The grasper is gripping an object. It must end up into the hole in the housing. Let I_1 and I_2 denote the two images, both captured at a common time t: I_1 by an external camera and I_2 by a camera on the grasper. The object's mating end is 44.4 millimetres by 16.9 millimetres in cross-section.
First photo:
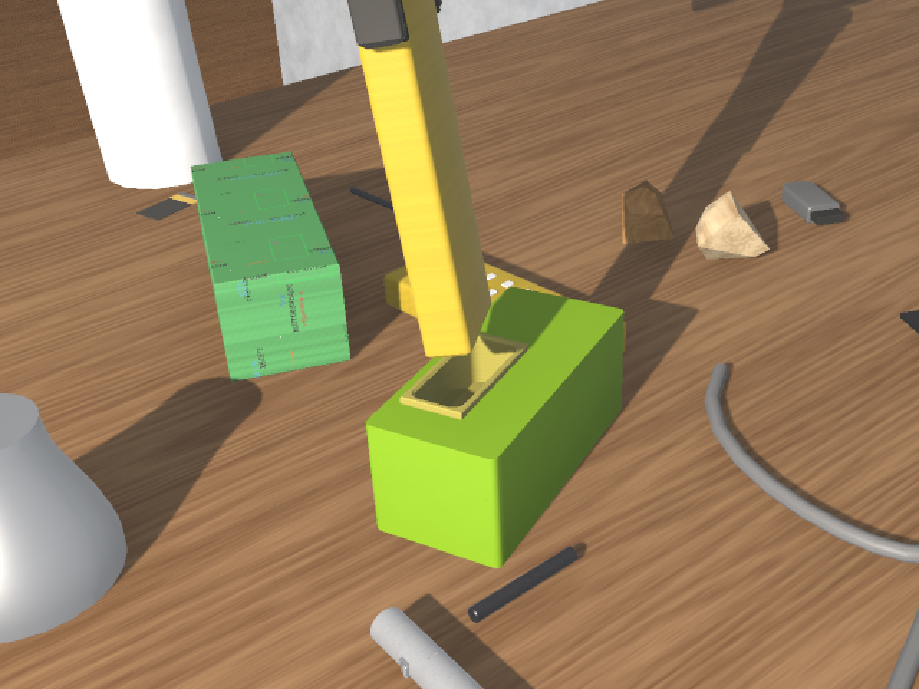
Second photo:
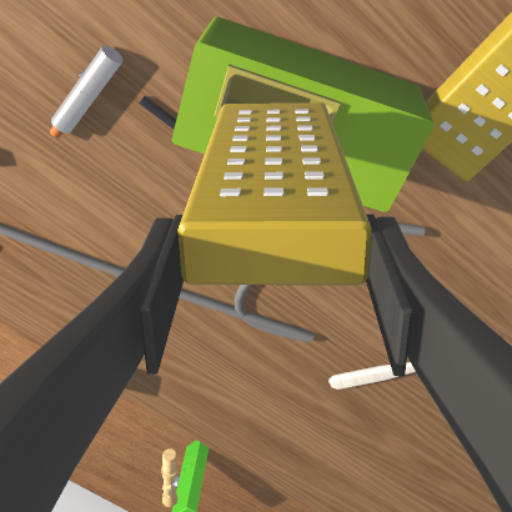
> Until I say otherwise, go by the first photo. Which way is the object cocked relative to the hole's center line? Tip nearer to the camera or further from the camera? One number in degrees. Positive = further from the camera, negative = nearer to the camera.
-6

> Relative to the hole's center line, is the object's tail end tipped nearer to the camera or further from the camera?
Further

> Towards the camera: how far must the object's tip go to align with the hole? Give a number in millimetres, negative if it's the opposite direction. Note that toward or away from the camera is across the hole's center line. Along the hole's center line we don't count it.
+0.3

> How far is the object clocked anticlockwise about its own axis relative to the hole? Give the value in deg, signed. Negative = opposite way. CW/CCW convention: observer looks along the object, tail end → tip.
+19

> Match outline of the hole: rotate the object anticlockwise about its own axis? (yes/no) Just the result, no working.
No

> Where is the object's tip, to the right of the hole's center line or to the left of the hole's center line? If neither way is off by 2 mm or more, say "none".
none

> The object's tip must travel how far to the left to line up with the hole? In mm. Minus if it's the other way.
-1.3

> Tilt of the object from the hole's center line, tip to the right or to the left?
Right

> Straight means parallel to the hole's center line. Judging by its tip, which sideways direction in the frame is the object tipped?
Right
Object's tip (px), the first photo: (460, 331)
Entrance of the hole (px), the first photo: (466, 369)
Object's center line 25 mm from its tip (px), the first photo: (447, 267)
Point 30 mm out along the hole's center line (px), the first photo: (462, 297)
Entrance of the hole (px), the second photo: (276, 110)
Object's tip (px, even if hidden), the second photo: (273, 122)
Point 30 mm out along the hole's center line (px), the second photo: (270, 138)
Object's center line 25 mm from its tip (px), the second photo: (273, 139)
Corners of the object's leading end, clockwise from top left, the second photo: (224, 106), (323, 105), (322, 137), (225, 138)
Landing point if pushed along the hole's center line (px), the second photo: (276, 107)
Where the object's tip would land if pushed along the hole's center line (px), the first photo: (462, 368)

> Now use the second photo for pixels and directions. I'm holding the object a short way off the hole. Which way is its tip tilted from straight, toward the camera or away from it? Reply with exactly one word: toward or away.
away
